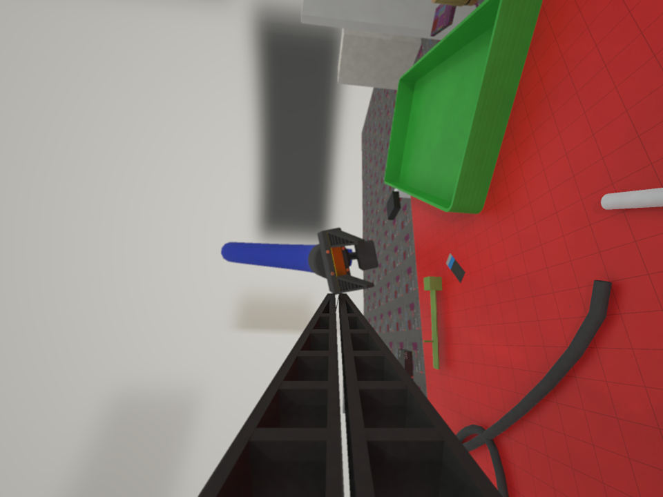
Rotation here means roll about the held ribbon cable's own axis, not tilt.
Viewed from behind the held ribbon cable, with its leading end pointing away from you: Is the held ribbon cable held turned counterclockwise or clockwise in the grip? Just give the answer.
clockwise

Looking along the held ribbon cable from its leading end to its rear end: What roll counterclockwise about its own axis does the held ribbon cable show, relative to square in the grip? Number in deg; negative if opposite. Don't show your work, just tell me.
12

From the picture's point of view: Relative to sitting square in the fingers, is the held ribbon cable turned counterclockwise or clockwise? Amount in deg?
clockwise, 12°

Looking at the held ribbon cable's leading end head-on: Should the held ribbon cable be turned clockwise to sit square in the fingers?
yes

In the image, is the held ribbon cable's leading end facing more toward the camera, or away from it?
away
